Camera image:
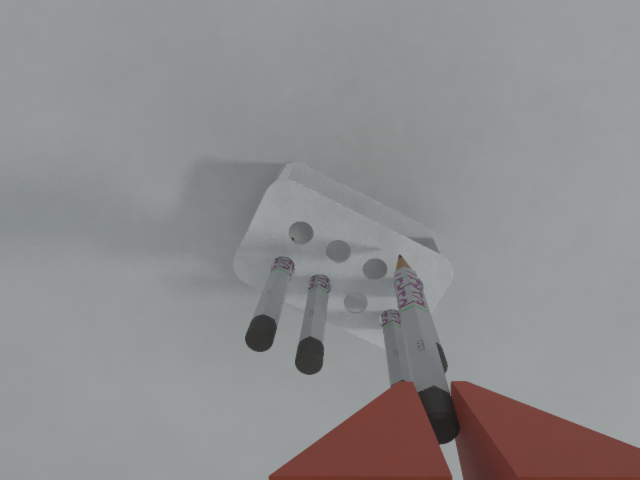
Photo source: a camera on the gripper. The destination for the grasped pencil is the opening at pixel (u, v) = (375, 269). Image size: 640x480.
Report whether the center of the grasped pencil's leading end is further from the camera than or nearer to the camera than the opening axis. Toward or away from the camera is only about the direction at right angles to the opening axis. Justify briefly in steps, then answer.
Leading end at (399, 255), opening at (375, 269)
Gap along the axis ≈ 7.0 mm
Pushed straight in, it lands at (398, 249)
Its miss has a component of 15.7 px nearer to the camera
Scale that way ≈ 2.23 px/mm
Offset = 15.7 / 2.23 = 7.0 mm
Answer: nearer

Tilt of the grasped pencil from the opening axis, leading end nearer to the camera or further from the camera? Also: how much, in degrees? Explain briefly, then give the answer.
If it were straight, the grasped pencil would be seen about 21° from end-on
It's seen about 23° from end-on
Its tail end leans 23 - 21 = 2° further from the camera, so its leading end points nearer to the camera
Answer: 2° nearer

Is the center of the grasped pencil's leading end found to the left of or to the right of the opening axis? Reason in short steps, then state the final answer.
Leading end at (399, 255), opening at (375, 269)
Gap along the axis ≈ 7.0 mm
Pushed straight in, it lands at (398, 249)
Its miss has a component of 26.7 px to the right
Scale that way ≈ 2.41 px/mm
Offset = 26.7 / 2.41 = 11.1 mm
Answer: right
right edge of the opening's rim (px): (387, 267)
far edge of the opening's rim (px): (377, 281)
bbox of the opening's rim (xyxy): [362, 258, 387, 281]
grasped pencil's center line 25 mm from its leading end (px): (405, 281)
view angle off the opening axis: 22°
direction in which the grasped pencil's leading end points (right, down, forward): [0.06, -0.35, 0.94]
